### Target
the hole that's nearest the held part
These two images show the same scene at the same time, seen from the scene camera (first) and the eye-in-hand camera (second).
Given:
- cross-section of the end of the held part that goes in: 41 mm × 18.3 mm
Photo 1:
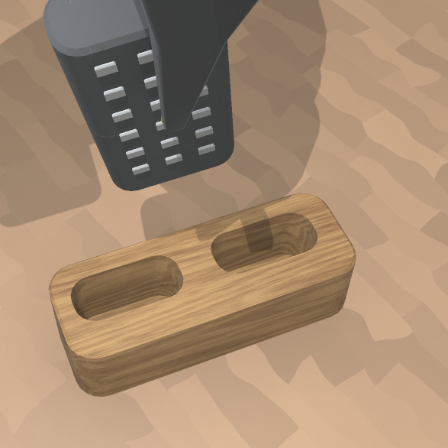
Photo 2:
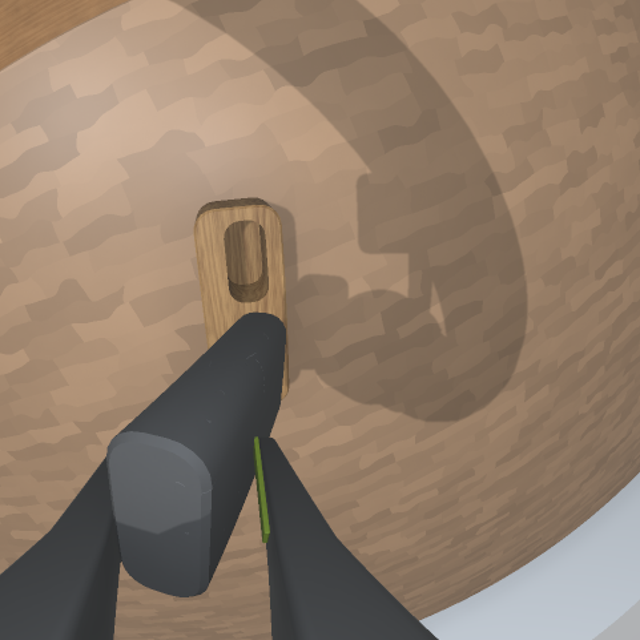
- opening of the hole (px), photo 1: (127, 287)
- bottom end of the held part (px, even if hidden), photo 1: (170, 154)
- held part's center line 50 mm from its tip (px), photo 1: (151, 78)
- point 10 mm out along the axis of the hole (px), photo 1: (125, 272)
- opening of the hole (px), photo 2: (246, 262)
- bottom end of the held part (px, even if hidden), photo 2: (258, 366)
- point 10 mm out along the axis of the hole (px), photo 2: (248, 268)
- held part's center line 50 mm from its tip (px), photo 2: (218, 436)
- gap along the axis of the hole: 70 mm
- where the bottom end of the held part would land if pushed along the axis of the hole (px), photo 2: (244, 297)
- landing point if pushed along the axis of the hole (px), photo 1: (174, 277)
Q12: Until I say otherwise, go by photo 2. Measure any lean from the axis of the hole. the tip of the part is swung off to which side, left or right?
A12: right
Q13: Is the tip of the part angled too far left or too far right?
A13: Too far right
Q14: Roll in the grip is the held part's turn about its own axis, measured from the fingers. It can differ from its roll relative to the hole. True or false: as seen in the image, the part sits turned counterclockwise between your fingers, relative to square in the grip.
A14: False
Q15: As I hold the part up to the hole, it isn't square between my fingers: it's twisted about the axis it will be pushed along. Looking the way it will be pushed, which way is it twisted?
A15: Clockwise
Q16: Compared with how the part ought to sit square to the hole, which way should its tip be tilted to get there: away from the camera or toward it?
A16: Toward it
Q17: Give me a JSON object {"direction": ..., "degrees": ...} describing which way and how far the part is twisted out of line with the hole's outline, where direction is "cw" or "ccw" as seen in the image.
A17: {"direction": "cw", "degrees": 6}
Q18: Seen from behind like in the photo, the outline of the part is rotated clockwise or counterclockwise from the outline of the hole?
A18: clockwise
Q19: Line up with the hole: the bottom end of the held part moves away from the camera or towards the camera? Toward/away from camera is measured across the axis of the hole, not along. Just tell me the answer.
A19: towards
